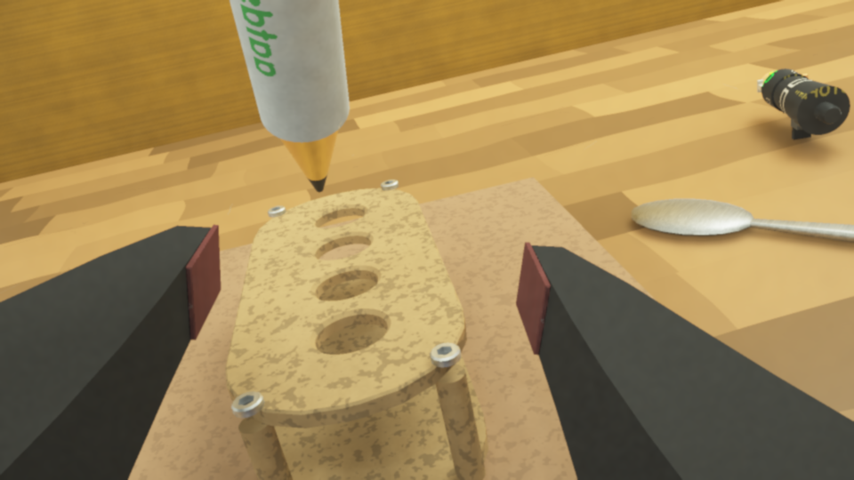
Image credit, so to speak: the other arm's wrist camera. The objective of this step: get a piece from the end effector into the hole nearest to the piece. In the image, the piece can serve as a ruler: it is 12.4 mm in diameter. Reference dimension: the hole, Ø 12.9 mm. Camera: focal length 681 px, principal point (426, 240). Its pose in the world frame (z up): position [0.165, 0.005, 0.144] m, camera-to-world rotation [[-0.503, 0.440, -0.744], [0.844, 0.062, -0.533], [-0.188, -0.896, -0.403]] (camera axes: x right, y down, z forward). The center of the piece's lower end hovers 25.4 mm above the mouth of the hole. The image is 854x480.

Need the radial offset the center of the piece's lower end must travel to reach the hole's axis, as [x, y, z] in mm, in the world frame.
[2.7, 0.8, 0.0]

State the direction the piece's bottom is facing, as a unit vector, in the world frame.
[-0.37, -0.43, -0.83]

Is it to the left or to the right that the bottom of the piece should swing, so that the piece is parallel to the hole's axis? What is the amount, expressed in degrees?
3° right

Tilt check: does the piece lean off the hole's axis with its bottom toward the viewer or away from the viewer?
away

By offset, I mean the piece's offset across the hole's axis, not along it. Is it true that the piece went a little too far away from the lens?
Yes

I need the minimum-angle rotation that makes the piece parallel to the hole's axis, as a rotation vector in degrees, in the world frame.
[26, -22, 0]

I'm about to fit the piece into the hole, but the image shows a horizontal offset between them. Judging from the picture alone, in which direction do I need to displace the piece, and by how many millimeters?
Left, 1.3 mm.

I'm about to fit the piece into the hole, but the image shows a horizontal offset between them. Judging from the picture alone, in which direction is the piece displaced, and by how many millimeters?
Right, 1.3 mm.

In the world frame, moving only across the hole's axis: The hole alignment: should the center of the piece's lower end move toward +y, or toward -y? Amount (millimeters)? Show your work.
Move to the right ≈ -1.3 mm, along [-0.70, 0.72, 0.00]
Move away from the viewer ≈ -2.4 mm, along [-0.72, -0.70, 0.00]
y: -1.3 × 0.72 + -2.4 × -0.7 = 0.7 mm
Final answer: 0.7 mm +y

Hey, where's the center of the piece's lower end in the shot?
(319, 189)

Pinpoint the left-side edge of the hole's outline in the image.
(314, 340)

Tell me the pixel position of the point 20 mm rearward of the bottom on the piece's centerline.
(303, 100)

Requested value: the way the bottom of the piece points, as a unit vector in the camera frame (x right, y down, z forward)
[-0.02, 0.55, 0.83]

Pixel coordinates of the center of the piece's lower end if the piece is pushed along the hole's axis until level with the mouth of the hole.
(355, 321)
